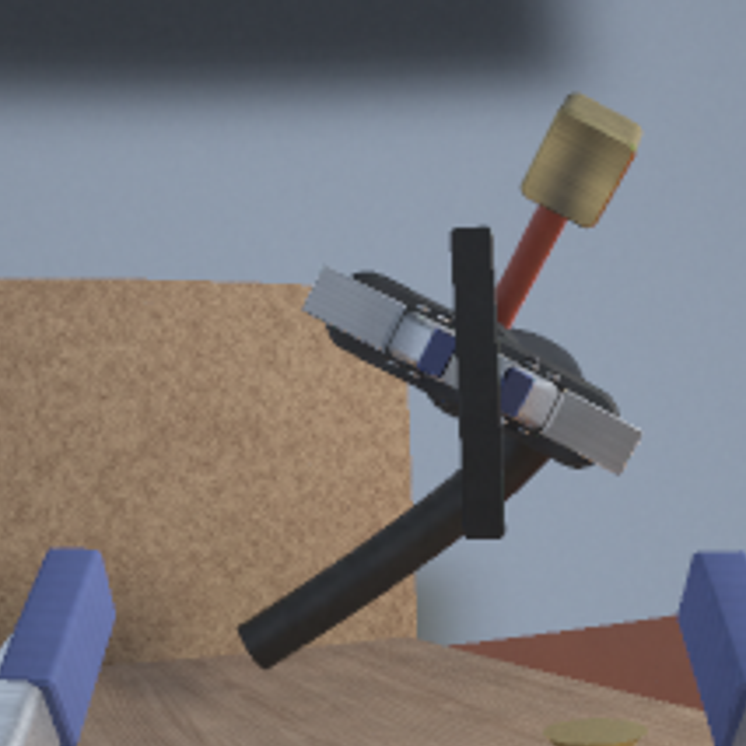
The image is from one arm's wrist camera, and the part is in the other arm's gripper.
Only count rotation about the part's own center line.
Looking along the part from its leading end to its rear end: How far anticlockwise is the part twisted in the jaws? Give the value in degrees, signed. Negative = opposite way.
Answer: +30.0

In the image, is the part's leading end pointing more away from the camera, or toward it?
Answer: toward

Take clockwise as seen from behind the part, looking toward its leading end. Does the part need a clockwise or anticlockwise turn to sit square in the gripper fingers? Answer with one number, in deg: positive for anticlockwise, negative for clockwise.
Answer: +30.0

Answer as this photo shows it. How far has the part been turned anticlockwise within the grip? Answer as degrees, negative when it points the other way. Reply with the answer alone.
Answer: +30.0
